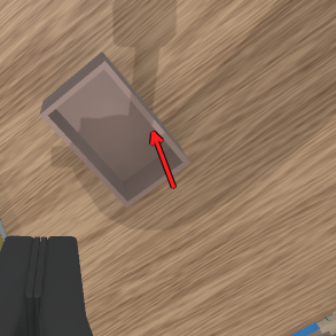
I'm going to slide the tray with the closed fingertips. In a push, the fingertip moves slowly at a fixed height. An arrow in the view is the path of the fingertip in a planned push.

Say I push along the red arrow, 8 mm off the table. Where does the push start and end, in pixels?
From [173, 186] to [153, 133]

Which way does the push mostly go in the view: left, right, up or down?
up

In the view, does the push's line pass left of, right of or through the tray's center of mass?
Right of it

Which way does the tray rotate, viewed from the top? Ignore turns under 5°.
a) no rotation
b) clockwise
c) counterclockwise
c
